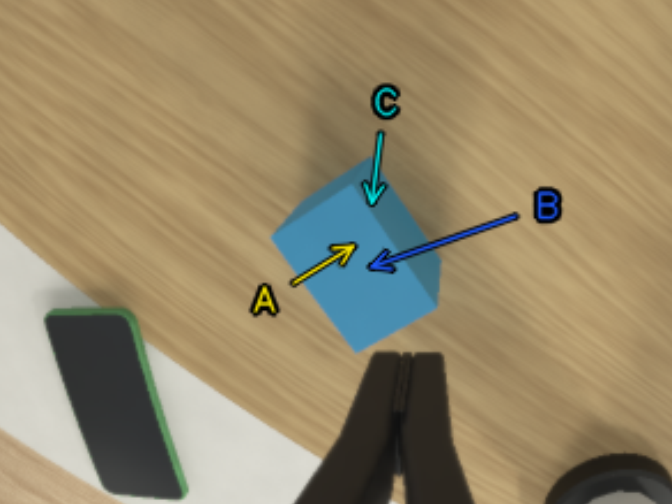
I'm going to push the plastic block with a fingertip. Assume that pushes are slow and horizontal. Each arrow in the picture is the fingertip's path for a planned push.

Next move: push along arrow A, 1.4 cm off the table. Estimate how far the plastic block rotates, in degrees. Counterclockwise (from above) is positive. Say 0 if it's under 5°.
0
